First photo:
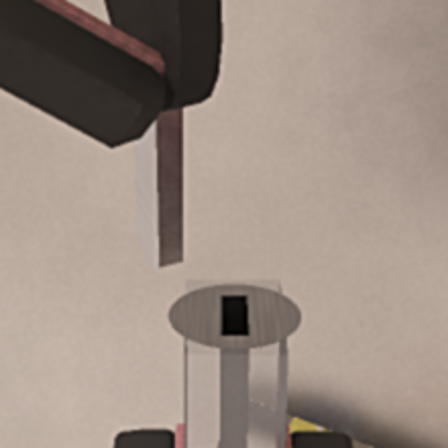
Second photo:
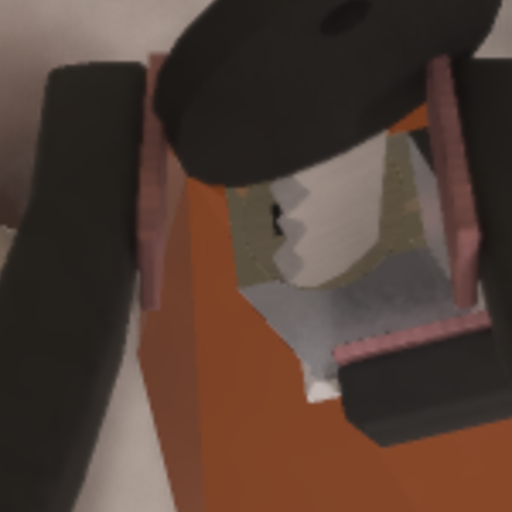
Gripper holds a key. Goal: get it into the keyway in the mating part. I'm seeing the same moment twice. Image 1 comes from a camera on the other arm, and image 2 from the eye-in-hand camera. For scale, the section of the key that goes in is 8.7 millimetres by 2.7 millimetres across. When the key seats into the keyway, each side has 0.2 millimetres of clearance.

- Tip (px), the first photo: (158, 258)
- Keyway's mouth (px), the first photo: (234, 315)
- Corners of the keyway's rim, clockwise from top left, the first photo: (220, 296), (247, 296), (249, 336), (221, 335)
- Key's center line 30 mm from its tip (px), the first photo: (152, 23)
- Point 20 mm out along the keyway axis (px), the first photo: (236, 146)
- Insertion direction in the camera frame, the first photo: [0.03, 0.89, 0.46]
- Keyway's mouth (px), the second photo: (322, 209)
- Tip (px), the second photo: (321, 266)
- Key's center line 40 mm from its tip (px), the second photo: (330, 24)
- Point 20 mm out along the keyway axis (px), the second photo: (253, 116)
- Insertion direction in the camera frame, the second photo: [0.36, 0.51, 0.78]
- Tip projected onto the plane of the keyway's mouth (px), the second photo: (346, 297)
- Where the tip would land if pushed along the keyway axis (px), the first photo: (159, 319)

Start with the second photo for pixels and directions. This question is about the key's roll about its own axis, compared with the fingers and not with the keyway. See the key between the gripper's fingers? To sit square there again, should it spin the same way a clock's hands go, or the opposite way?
It should spin the same way as a clock's hands, by 27°.

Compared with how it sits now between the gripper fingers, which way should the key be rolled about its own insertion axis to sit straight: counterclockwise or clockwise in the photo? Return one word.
clockwise

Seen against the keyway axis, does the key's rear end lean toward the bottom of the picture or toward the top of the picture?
Up

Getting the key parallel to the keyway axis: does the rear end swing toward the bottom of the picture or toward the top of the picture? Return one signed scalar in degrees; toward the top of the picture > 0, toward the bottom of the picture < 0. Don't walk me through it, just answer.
-2

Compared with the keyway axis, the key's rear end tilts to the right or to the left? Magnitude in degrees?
Right, 17°

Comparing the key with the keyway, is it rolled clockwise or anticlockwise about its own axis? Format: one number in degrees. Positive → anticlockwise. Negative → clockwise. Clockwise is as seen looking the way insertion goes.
21

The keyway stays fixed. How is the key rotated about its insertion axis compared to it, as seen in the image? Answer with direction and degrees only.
counterclockwise 21 degrees

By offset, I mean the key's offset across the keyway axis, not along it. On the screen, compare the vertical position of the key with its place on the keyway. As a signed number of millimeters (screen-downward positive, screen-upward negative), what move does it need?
-8.2 mm

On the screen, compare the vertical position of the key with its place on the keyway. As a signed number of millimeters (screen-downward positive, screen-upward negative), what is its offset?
+8.2 mm

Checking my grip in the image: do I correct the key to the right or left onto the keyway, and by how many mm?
Left, 1.6 mm

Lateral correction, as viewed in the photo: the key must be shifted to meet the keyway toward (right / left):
Left

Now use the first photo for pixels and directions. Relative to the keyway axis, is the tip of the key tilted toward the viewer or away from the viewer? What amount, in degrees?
Away, 17°
